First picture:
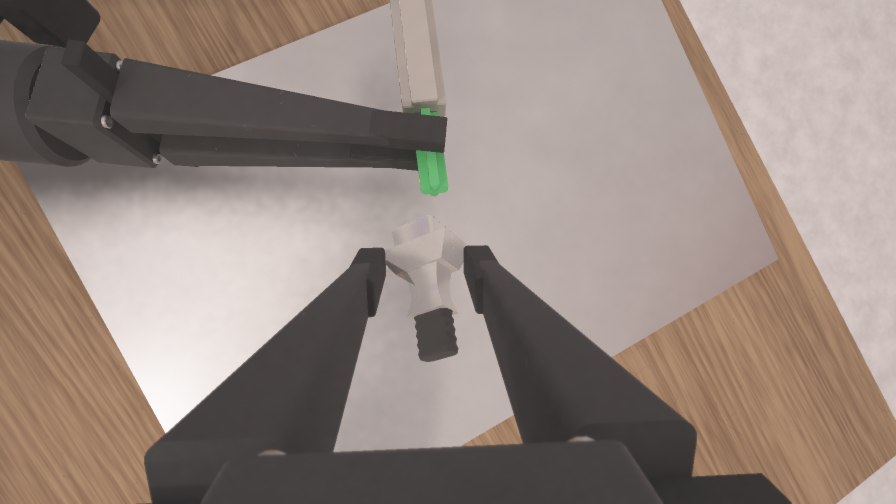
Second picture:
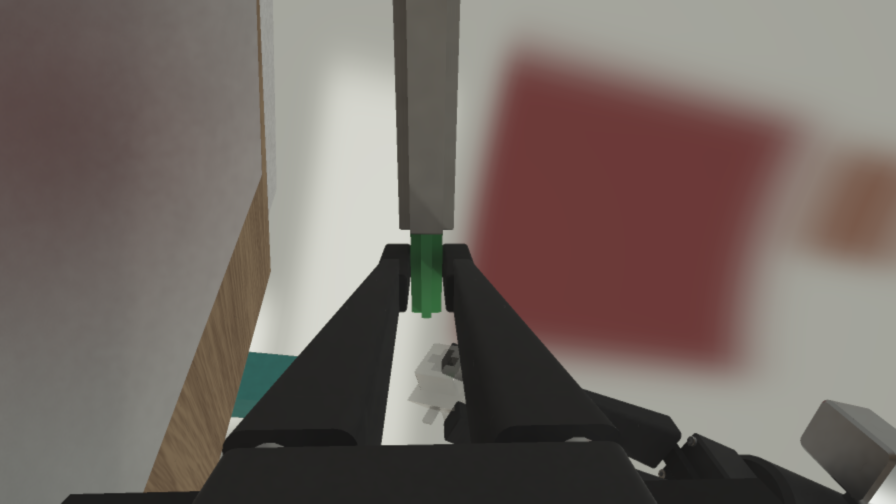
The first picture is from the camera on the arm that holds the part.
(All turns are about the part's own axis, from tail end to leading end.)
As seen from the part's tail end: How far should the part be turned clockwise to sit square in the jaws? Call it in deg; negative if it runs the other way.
30.1

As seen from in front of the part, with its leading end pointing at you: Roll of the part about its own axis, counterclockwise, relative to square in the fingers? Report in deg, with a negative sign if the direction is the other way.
-30.1

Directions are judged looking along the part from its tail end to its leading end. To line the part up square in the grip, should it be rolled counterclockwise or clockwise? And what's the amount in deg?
clockwise, 30.1°

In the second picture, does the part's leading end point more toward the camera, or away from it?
toward
